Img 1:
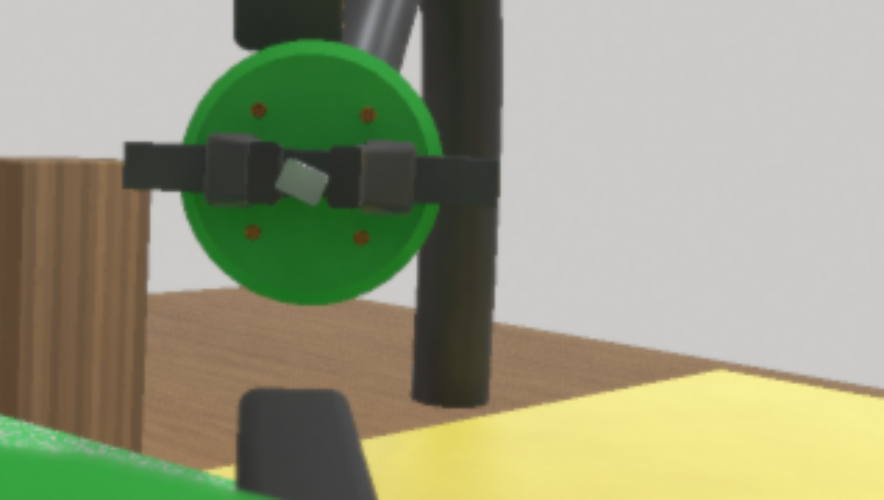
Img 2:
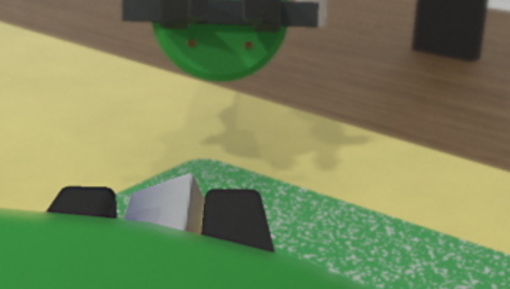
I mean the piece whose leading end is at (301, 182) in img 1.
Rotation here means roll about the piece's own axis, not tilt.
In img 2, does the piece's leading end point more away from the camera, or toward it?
away
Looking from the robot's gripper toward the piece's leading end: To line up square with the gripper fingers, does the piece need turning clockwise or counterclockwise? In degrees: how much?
clockwise, 22°
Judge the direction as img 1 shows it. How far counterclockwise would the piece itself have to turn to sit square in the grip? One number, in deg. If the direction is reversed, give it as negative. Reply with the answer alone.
+22
